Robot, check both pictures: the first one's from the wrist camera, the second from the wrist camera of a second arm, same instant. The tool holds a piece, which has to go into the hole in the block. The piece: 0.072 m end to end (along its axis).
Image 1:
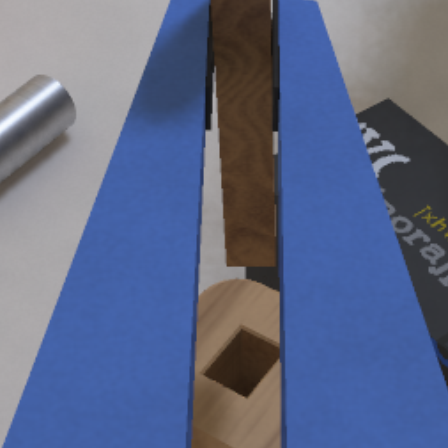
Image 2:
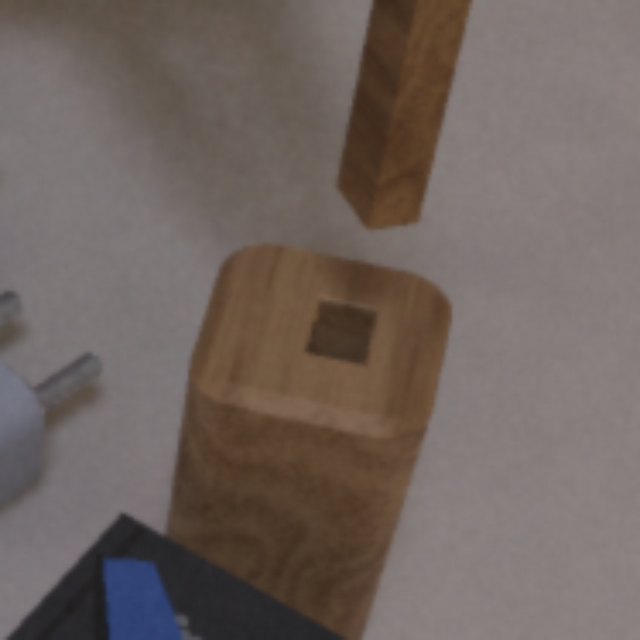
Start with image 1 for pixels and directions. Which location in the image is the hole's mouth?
(244, 360)

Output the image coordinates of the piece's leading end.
(251, 240)

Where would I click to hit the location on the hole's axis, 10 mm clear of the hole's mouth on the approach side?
(245, 314)

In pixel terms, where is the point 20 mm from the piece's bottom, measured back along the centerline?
(247, 142)

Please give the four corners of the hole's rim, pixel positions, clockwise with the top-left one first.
(241, 326), (285, 348), (246, 396), (202, 372)

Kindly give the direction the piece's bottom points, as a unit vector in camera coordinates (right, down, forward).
[0.03, 0.72, 0.69]

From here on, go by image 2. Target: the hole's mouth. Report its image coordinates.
(342, 329)

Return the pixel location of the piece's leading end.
(376, 206)

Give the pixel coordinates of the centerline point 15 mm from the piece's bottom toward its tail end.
(400, 96)

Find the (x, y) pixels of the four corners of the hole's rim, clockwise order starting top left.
(320, 297), (377, 309), (364, 363), (306, 350)

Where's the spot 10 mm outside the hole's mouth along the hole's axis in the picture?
(355, 273)

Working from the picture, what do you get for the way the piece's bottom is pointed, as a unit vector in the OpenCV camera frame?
[-0.02, 0.67, 0.74]

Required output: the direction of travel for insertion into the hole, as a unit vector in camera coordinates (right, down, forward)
[-0.01, 0.59, 0.81]

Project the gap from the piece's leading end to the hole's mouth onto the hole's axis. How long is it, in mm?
22.8 mm

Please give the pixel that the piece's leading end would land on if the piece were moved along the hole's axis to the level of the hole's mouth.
(343, 341)

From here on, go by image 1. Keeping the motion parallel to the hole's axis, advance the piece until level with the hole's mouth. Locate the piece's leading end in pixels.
(248, 349)

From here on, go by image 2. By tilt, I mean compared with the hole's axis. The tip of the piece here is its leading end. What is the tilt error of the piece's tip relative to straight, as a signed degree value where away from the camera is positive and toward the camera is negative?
-6.2°

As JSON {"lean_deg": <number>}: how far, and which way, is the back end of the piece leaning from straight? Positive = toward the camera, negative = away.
{"lean_deg": -6.2}

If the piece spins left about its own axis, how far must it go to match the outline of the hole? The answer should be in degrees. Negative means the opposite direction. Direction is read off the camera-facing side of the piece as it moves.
32.3

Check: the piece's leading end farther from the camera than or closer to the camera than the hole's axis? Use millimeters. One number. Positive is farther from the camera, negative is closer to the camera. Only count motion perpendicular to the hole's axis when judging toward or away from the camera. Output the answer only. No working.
-2.1
